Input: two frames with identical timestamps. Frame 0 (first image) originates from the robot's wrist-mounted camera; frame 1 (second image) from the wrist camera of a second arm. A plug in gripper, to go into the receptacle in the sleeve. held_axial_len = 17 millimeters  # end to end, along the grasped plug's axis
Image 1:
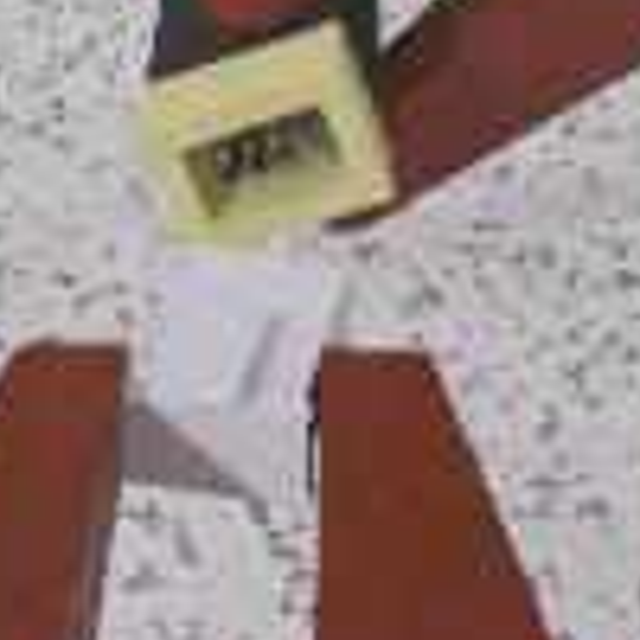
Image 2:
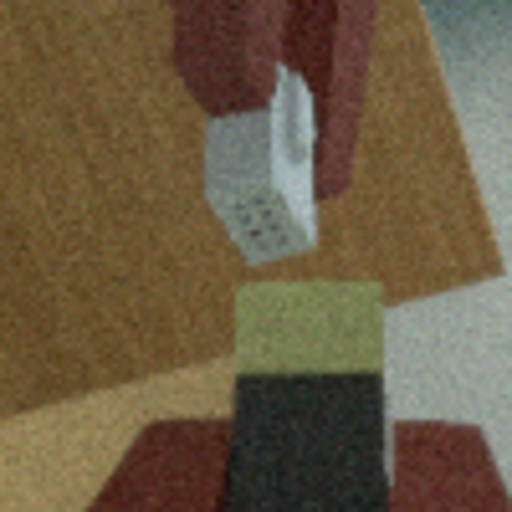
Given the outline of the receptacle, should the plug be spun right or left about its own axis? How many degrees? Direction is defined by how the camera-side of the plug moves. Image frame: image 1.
left, 21 deg

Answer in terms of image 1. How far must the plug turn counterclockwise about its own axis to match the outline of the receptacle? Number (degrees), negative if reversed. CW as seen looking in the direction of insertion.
21

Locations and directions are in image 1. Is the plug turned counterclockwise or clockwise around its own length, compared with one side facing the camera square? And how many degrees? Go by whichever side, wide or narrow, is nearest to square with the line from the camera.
counterclockwise, 17 deg

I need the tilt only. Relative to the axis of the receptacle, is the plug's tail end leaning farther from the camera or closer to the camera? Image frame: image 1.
farther

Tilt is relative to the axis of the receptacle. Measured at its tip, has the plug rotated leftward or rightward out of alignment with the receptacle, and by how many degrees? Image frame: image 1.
Rightward, 12°

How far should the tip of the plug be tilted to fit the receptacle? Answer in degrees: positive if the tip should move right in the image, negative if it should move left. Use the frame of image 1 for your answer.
-12°

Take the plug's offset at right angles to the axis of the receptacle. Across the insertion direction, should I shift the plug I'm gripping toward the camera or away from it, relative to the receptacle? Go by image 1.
I should shift it toward the camera.

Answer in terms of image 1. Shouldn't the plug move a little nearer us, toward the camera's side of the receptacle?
Yes
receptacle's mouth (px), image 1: (265, 166)
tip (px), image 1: (274, 289)
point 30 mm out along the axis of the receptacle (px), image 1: (253, 403)
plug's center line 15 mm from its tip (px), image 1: (220, 432)
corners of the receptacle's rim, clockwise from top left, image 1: (177, 151), (320, 103), (352, 181), (211, 228)
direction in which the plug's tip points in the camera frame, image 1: [0.22, -0.40, 0.89]
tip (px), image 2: (260, 224)
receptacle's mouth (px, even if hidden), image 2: (309, 322)
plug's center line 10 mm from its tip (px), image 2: (261, 145)
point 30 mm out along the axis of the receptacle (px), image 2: (309, 40)
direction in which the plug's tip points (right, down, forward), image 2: [0.08, 0.64, -0.76]
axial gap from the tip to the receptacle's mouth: 10 mm
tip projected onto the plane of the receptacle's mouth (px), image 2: (258, 326)
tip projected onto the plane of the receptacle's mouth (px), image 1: (277, 217)
